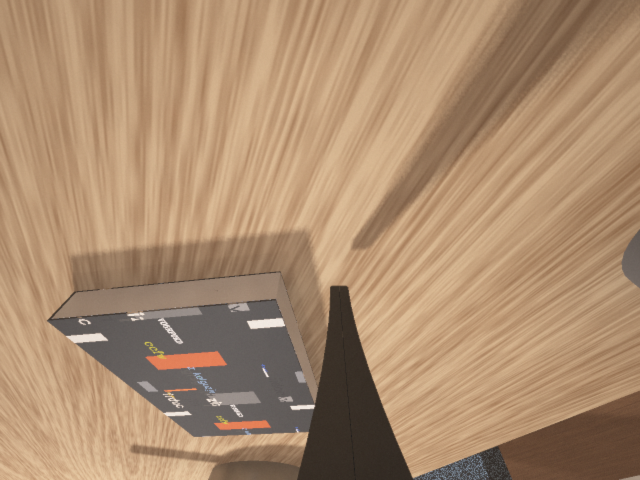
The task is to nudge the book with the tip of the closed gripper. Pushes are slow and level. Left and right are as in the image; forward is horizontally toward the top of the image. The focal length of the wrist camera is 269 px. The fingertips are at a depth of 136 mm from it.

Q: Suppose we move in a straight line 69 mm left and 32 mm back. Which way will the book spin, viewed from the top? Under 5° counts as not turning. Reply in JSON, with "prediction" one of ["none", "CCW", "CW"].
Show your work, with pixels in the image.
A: The push goes from [338, 287] to [216, 324].
In the image, it goes mostly left.
The center of mass is at [225, 376].
The push's line passes above the center of mass.
Pushing left, above the center of mass, turns it counterclockwise.
Answer: {"prediction": "CCW"}

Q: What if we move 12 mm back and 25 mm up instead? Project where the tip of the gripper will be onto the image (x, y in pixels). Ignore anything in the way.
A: [340, 347]
